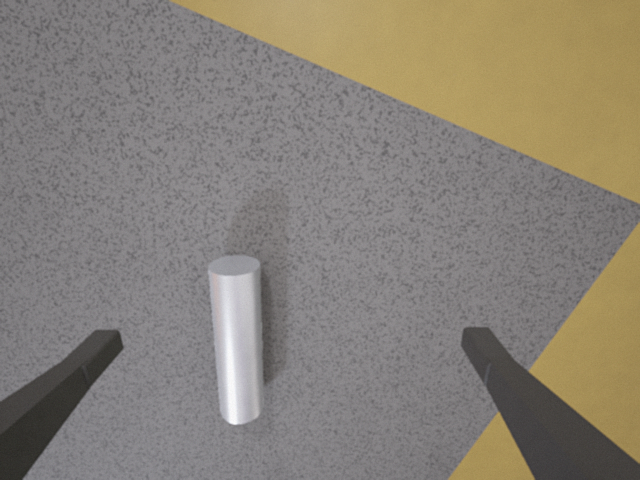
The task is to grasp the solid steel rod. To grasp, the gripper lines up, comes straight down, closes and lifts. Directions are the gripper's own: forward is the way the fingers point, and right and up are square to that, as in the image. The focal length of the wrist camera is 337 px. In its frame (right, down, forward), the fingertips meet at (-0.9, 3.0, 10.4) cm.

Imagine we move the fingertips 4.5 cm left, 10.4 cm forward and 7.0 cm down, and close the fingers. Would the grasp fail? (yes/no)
no
